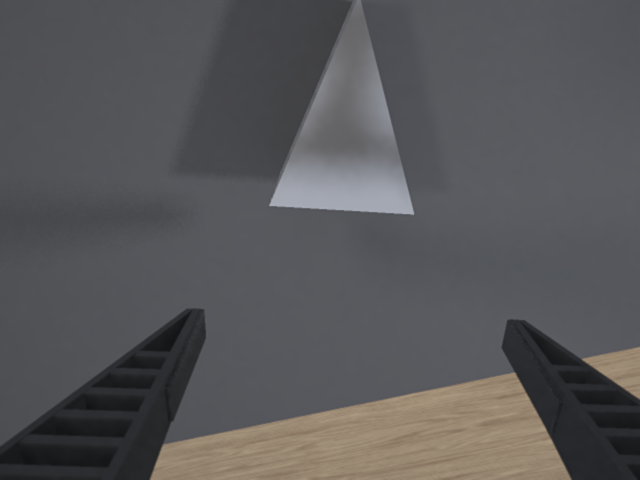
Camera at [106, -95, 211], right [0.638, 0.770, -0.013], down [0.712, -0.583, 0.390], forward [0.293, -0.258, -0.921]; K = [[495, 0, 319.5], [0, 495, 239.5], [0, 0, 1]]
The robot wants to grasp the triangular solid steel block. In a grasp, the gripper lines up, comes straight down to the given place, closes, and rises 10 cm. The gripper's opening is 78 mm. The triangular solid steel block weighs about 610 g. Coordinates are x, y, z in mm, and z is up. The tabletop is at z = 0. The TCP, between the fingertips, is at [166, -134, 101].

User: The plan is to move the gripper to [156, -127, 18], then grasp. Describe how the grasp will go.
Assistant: It's held firmly, and lifts cleanly.

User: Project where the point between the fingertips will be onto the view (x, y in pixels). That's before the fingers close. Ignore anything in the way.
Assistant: [341, 188]
